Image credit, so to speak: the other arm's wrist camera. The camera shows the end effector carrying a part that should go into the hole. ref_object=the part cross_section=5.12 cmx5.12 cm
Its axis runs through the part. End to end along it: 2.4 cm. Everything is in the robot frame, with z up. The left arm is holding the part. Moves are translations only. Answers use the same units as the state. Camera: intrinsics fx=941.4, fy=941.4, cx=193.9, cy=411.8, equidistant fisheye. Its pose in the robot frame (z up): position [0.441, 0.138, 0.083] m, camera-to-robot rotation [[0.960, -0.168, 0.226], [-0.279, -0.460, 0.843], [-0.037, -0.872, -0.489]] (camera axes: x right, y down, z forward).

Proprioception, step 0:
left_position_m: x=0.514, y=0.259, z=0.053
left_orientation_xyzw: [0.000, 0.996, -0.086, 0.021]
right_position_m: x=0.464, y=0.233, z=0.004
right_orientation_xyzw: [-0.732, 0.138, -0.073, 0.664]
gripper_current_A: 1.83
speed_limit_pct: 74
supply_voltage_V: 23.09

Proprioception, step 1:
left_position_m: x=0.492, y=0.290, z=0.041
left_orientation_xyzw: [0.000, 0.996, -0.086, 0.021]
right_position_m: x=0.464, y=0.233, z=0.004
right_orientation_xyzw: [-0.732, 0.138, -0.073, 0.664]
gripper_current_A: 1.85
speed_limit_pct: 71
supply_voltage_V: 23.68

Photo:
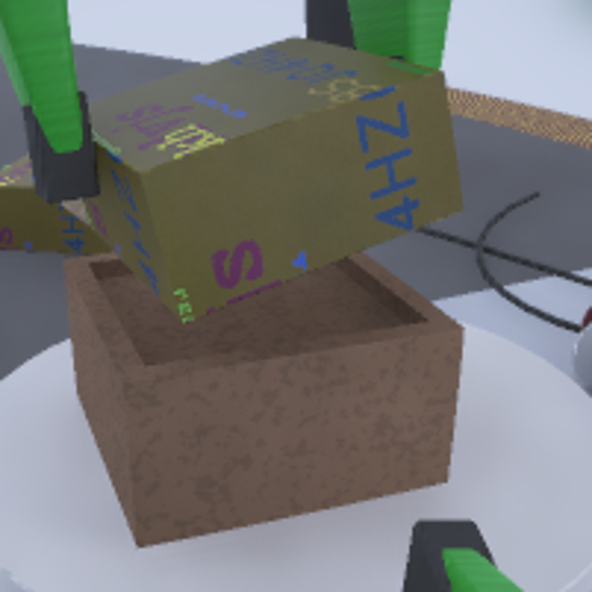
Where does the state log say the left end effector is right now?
x=0.492, y=0.290, z=0.041
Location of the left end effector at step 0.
x=0.514, y=0.259, z=0.053
